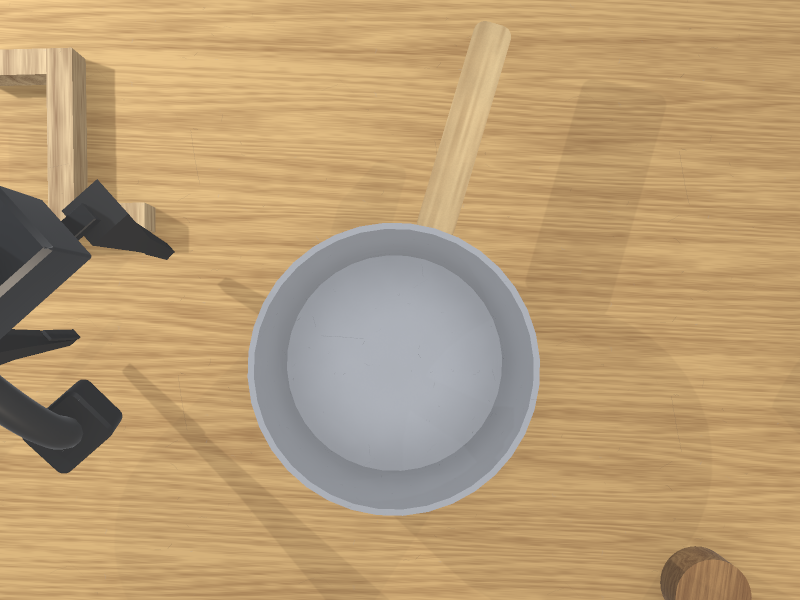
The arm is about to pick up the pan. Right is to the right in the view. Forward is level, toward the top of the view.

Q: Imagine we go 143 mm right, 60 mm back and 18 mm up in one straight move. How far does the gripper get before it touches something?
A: About 68 mm
